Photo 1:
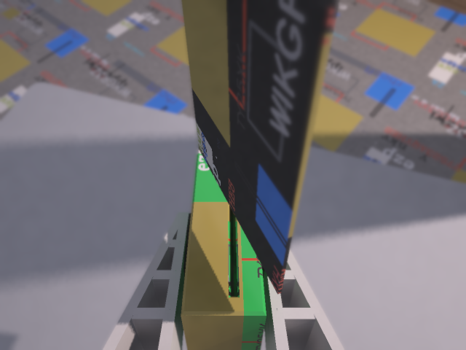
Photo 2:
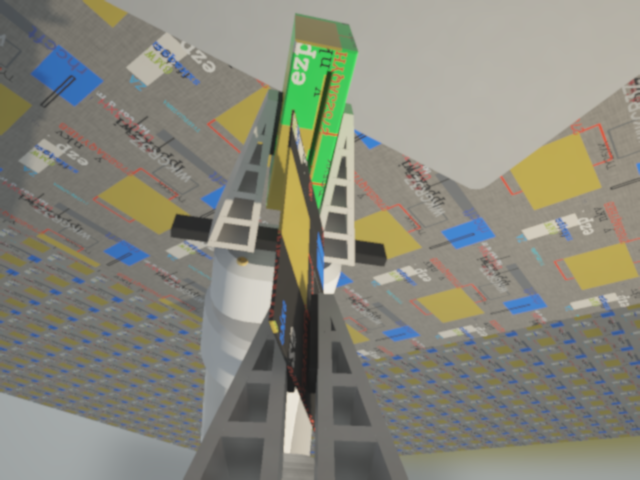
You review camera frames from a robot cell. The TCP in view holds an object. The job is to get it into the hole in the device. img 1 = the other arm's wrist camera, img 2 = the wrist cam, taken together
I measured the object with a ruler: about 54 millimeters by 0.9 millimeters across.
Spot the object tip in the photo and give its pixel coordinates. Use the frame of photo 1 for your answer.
[232, 208]
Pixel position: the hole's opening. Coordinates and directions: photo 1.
[232, 215]
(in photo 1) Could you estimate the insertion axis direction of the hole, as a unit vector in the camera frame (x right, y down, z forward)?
[0.00, 0.75, 0.67]
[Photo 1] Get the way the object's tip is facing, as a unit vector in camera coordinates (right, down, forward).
[0.03, 0.69, 0.72]
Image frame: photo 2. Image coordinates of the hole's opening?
[313, 144]
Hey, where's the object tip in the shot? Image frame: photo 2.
[309, 176]
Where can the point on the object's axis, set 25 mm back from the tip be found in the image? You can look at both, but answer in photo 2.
[307, 221]
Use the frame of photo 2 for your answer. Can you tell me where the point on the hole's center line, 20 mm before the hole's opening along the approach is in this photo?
[315, 171]
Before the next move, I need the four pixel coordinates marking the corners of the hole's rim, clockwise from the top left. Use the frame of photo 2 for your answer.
[326, 72], [332, 73], [302, 204], [297, 203]
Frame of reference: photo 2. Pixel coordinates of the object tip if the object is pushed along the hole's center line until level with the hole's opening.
[308, 161]
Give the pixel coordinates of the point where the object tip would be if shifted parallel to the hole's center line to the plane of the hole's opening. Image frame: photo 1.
[231, 233]
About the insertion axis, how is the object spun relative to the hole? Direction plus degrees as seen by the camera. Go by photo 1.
CCW 23°
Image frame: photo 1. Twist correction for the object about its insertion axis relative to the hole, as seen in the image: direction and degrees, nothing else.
clockwise 23°
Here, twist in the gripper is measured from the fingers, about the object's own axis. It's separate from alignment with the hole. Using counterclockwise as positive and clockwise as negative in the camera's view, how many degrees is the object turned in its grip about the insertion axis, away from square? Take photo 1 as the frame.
+13°
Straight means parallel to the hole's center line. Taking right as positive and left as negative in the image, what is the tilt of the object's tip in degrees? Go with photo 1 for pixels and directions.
2°
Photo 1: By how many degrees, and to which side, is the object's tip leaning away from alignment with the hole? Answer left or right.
2 degrees, right
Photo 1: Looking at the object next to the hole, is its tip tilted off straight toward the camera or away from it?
Its tip is tilted off away from the camera.
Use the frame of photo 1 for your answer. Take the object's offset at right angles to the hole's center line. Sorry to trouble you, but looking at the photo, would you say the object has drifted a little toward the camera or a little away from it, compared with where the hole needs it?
toward
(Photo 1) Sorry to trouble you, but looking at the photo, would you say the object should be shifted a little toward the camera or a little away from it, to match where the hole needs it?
away
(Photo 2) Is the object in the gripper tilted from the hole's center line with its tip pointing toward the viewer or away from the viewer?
toward
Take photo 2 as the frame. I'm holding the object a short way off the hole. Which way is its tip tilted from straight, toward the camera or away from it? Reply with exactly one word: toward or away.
toward
